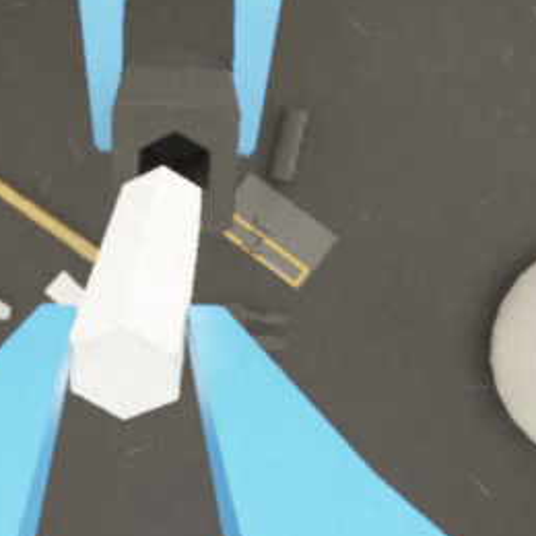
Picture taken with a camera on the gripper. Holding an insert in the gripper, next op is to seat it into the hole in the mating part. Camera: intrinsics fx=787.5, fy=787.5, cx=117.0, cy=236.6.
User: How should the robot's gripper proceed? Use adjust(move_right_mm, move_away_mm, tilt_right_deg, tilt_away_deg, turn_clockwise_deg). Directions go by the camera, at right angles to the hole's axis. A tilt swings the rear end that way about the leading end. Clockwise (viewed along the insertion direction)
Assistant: adjust(2.4, -0.1, 4, 0, 0)

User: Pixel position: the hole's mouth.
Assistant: (173, 170)

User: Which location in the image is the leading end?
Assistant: (161, 205)

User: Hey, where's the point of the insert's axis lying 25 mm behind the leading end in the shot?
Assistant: (149, 259)

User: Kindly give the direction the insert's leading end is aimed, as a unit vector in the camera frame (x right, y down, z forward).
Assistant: [0.15, -0.44, 0.89]

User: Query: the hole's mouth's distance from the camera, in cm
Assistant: 18.9 cm

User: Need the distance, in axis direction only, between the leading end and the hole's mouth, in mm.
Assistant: 20.4

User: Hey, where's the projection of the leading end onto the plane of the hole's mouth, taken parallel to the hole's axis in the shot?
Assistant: (163, 170)
